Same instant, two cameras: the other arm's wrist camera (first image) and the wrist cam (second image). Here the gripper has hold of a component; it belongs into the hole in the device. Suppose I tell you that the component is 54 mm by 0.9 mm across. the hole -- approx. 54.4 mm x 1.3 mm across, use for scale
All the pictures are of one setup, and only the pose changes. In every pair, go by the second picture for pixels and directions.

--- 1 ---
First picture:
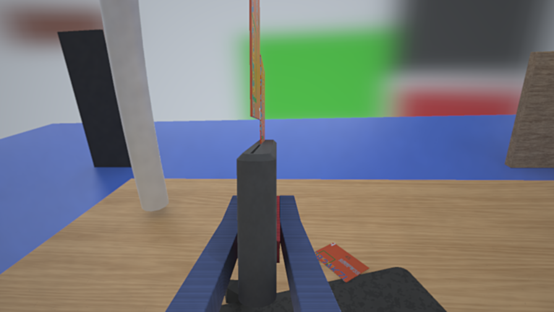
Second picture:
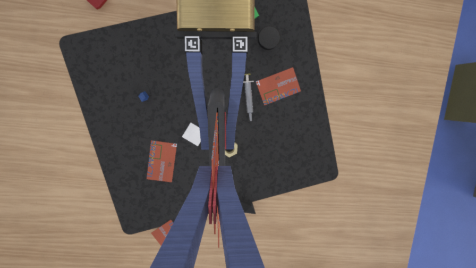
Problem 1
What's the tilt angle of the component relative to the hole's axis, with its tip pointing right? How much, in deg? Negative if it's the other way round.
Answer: 0
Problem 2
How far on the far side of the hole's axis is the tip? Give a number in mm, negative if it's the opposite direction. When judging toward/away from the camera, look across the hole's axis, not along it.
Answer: 0.0
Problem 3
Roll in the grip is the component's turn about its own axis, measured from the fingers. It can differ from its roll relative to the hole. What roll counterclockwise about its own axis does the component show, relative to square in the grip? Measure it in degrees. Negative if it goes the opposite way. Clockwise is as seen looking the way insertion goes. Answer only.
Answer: 0
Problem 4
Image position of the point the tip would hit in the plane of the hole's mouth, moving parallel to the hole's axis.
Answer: (218, 134)
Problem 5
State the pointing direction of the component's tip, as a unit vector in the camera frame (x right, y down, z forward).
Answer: [-0.05, -0.38, 0.92]
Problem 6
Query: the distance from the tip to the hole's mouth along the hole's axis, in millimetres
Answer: 13.9 mm

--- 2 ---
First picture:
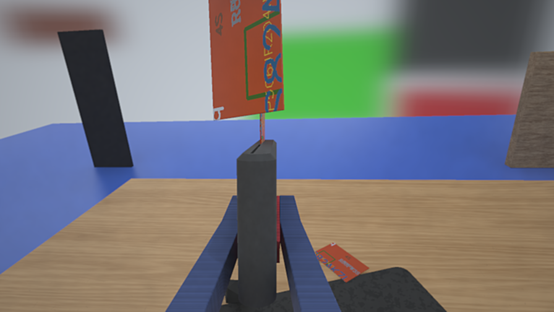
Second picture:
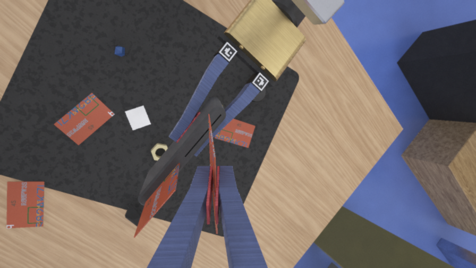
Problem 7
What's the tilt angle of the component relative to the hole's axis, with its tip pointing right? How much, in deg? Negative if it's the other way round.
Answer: 1
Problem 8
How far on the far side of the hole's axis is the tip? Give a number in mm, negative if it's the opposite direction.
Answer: 2.2
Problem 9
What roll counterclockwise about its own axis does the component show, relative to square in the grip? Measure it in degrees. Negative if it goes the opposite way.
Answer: 0
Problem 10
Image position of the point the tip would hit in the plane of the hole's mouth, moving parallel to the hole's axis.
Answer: (209, 137)
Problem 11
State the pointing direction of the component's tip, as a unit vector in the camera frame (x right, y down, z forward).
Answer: [-0.14, -0.36, 0.92]
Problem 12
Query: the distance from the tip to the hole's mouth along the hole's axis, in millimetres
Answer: 14.9 mm

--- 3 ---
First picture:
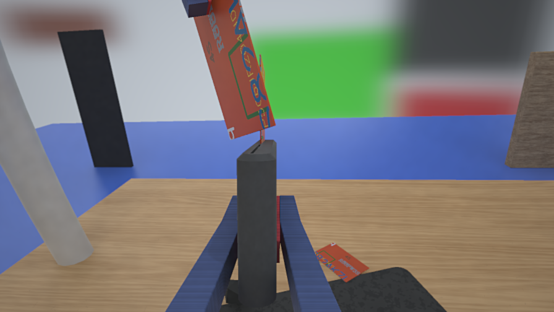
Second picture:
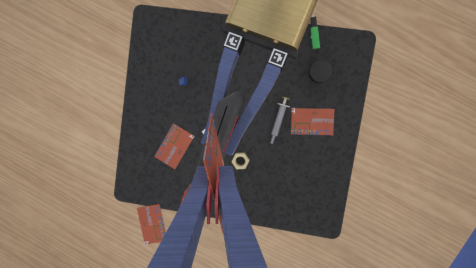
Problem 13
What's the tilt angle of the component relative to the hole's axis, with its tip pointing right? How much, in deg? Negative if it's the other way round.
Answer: -15
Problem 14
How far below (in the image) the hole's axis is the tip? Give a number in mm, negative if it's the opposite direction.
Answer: 5.5
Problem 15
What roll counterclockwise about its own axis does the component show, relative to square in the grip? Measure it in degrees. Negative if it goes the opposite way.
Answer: 11
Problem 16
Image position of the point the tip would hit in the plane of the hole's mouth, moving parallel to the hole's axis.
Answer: (220, 138)
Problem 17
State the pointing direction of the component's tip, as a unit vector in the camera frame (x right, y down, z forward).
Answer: [-0.05, -0.38, 0.92]
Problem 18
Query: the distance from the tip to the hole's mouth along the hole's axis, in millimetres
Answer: 6.6 mm

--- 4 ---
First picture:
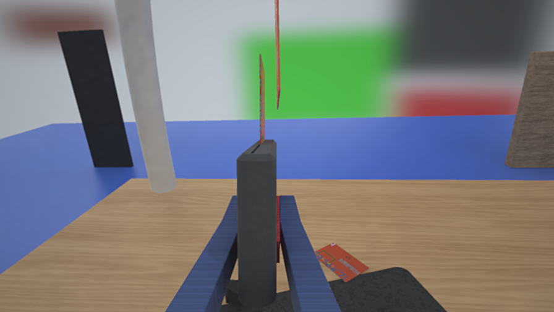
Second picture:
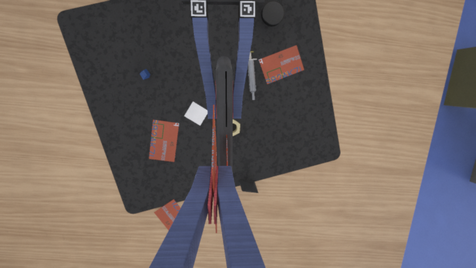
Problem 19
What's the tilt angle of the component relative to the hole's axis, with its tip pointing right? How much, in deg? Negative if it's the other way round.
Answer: -1
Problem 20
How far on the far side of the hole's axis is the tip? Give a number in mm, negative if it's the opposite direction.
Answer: 22.6
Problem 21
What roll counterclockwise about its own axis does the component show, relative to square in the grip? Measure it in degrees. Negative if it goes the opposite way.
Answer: 1
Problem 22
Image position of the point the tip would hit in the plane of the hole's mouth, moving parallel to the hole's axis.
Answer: (215, 122)
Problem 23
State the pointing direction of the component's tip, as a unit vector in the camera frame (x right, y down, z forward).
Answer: [-0.07, -0.51, 0.86]
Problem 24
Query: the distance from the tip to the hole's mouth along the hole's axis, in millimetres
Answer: 23.5 mm
